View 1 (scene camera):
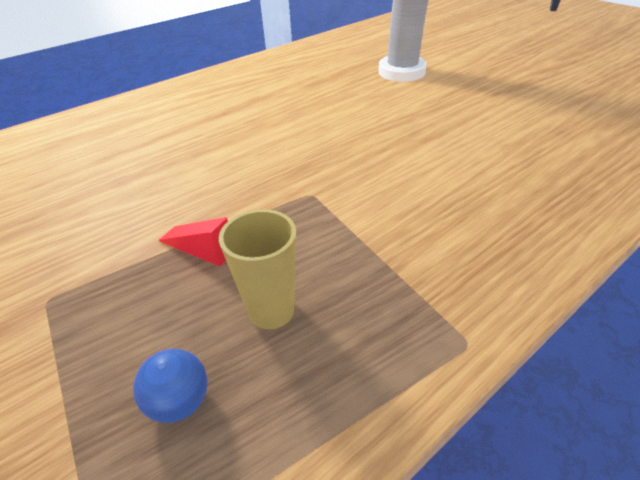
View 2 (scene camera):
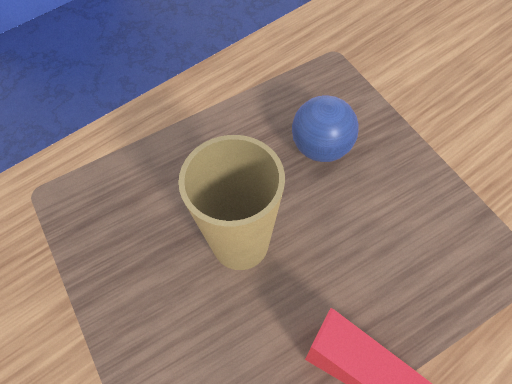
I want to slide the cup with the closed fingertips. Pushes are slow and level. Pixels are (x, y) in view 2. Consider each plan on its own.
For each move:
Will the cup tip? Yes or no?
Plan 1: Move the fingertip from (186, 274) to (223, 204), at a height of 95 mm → Yes
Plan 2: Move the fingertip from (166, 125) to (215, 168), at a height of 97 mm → Yes
